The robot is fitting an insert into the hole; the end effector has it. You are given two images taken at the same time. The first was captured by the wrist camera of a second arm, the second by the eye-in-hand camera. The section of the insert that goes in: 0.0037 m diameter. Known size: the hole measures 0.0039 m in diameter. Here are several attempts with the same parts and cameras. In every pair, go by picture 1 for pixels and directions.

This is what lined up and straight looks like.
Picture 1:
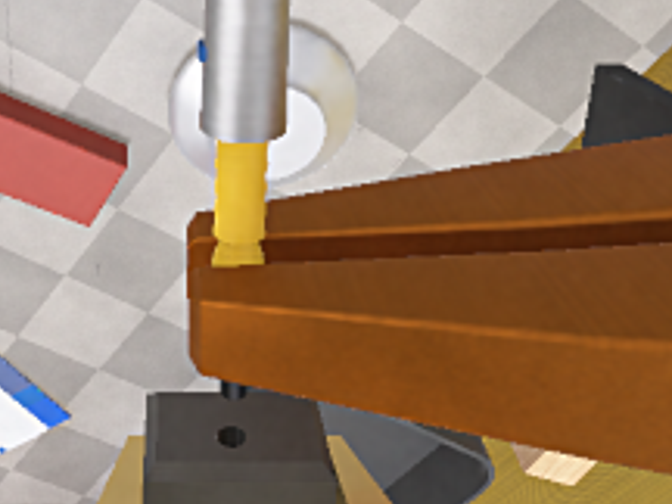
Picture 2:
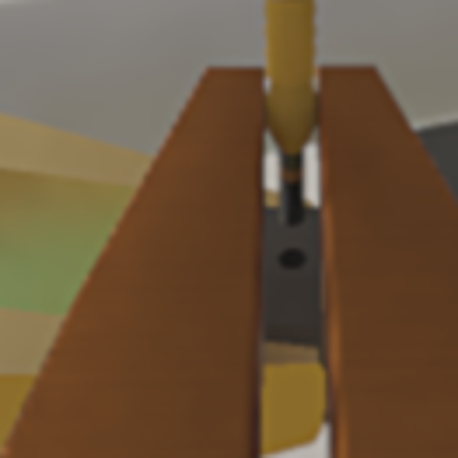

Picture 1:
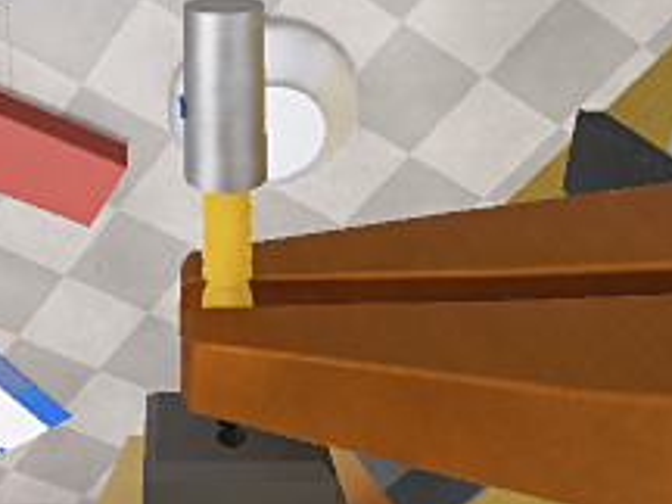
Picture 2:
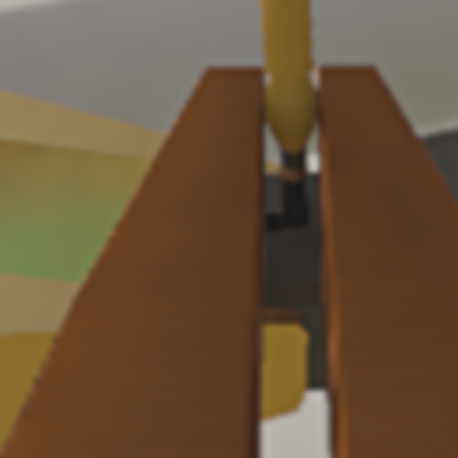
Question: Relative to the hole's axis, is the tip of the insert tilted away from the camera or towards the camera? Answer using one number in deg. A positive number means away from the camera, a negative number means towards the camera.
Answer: +1
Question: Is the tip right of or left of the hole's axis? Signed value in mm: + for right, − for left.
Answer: -0.4
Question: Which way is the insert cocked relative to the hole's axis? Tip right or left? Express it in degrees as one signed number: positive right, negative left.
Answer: +2

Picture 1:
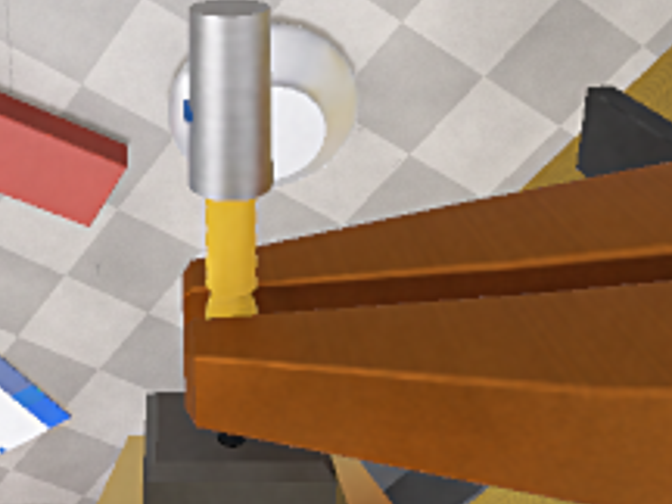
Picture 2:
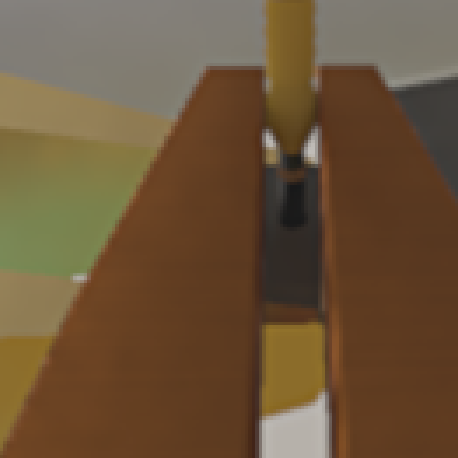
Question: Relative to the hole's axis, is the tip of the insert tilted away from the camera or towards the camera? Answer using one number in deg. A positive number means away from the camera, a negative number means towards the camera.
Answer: 0
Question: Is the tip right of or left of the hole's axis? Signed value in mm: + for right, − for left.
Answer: +0.1
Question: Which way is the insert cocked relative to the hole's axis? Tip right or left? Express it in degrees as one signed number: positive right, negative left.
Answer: +2

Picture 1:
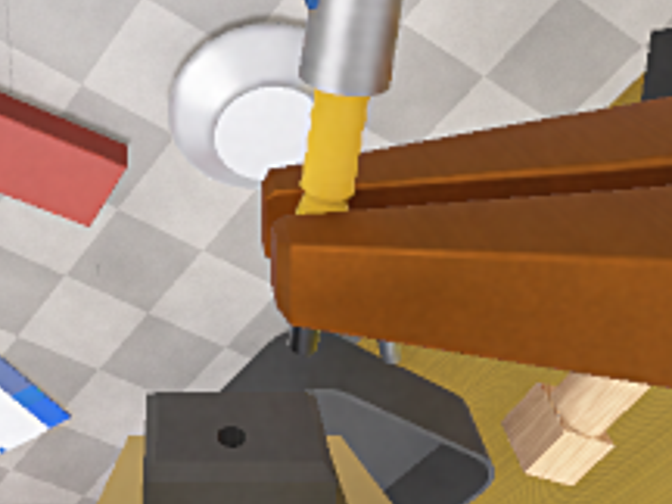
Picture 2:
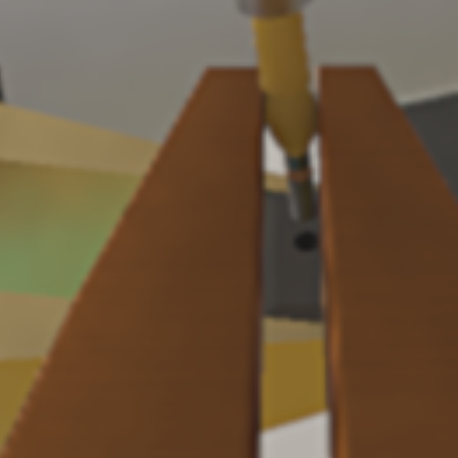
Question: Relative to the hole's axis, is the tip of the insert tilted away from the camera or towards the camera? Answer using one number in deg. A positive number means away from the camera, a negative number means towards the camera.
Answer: +3
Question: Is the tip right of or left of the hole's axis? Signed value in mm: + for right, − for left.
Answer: +8.4
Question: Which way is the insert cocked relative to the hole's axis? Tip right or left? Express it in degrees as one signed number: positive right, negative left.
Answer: -4

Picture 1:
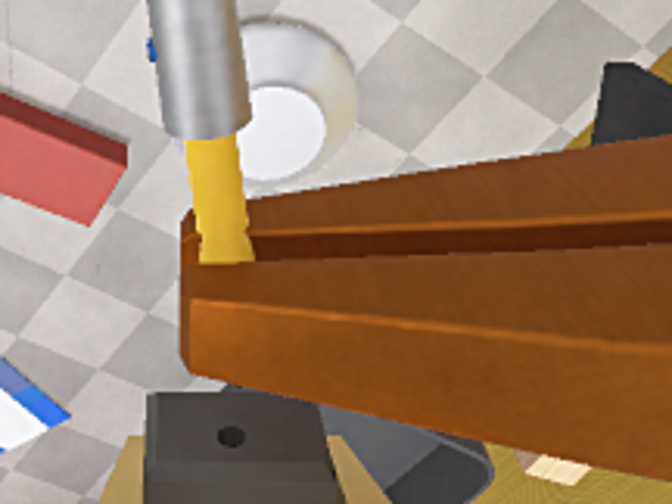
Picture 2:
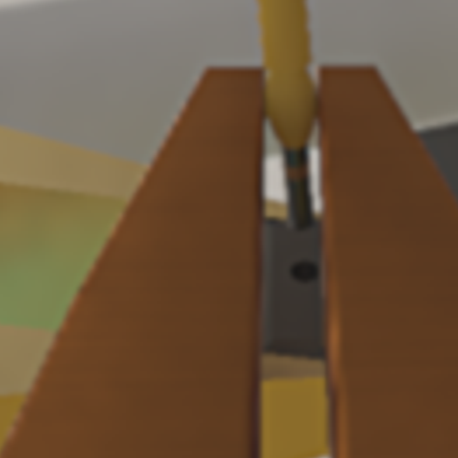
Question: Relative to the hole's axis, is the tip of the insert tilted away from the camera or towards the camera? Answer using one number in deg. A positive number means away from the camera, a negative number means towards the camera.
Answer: +5
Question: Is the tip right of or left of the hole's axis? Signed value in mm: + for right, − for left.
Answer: +1.2
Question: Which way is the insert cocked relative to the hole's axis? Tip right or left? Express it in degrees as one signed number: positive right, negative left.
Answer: +8

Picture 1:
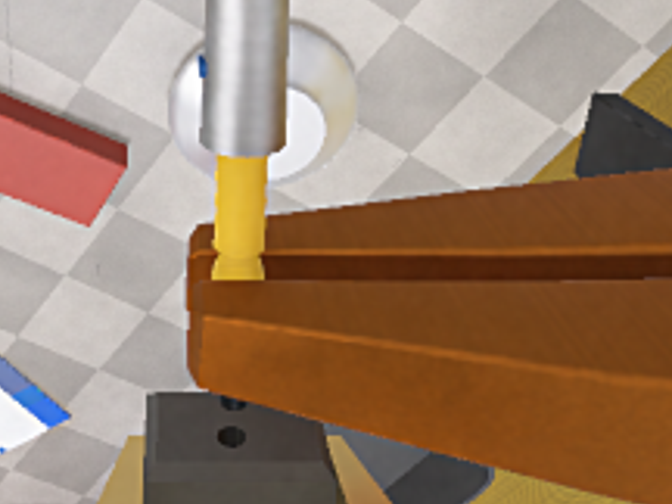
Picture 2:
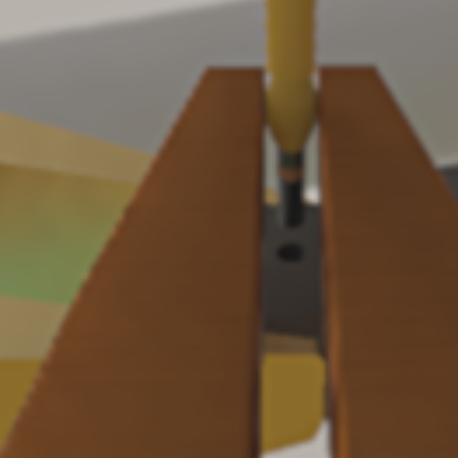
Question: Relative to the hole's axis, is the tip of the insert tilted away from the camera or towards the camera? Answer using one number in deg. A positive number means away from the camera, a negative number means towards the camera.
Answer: 0
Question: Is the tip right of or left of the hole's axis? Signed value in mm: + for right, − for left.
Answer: +0.1
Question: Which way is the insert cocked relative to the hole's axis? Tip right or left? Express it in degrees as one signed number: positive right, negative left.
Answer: 0
